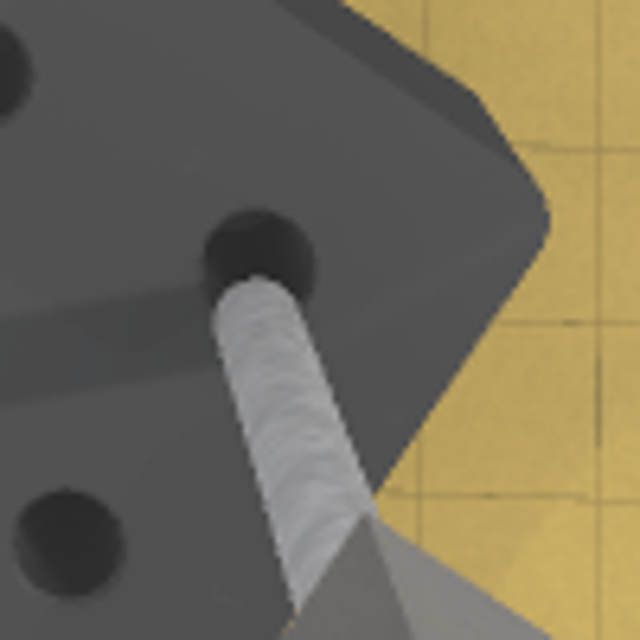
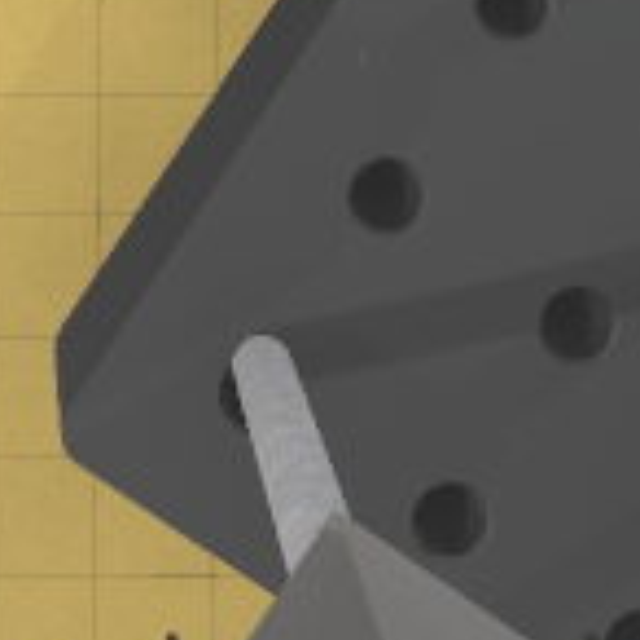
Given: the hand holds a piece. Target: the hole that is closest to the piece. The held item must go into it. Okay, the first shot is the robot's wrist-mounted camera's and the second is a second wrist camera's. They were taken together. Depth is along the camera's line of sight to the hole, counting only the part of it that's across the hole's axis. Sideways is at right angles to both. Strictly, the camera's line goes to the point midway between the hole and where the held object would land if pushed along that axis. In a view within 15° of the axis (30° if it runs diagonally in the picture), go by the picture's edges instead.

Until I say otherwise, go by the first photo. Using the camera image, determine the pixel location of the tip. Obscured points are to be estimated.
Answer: [255, 317]
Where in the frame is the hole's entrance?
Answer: [256, 268]
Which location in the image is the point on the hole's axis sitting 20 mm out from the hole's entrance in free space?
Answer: [293, 413]
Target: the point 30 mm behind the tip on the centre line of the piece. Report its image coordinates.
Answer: [342, 572]
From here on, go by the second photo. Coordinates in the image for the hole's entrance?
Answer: [259, 394]
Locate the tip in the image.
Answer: [261, 362]
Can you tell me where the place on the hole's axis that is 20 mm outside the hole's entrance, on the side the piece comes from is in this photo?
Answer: [305, 511]
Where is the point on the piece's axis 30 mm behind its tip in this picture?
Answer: [320, 544]
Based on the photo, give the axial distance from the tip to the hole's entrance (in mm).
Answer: 0 mm
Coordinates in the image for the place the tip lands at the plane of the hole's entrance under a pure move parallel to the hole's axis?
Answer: [260, 360]
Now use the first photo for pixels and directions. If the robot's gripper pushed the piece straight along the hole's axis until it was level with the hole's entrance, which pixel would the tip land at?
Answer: [255, 316]
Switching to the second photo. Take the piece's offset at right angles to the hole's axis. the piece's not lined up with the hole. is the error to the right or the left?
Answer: to the right
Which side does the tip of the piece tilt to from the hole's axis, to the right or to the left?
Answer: Right
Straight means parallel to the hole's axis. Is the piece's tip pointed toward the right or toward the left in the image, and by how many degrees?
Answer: Toward the right, 2°
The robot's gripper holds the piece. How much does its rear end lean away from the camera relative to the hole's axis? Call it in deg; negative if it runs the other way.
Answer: -1
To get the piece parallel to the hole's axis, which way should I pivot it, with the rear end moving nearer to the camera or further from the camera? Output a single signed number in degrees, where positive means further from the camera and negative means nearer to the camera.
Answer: 1
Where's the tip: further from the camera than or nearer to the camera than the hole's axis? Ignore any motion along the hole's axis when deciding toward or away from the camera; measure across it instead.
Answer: Nearer
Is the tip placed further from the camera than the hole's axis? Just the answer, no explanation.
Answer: No
